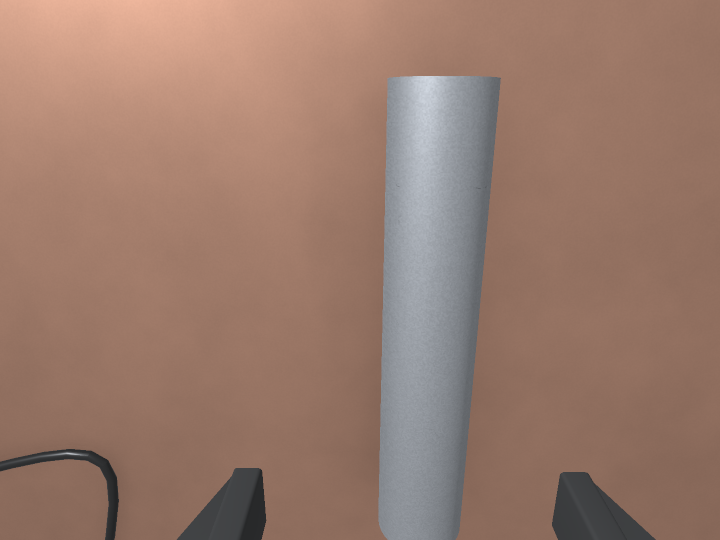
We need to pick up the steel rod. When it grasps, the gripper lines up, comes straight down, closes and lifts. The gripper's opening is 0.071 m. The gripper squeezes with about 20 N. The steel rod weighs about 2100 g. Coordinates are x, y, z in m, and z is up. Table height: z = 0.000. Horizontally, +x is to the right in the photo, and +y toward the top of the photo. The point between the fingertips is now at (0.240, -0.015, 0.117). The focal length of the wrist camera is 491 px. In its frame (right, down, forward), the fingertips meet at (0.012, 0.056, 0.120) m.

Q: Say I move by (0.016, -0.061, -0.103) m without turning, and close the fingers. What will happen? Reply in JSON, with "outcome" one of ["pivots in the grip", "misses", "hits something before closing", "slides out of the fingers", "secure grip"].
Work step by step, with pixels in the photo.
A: Open fingertips: (348, 433) and (496, 435)
Their height above the table: 0.014 m
Way in: clear.
The fingers overlap it by 0.026 m from their tips.
Width at the pads: 0.040 m
Once gripped, the pads press on it head-on.
Weight: about 2100 g
Center of mass: (429, 333), 0.057 m horizontally from the middle of where it's gripped
That's more twist than the pads can resist.
Answer: {"outcome": "pivots in the grip"}

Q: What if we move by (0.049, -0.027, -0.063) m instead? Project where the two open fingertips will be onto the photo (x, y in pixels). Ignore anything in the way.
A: (430, 429) and (617, 431)
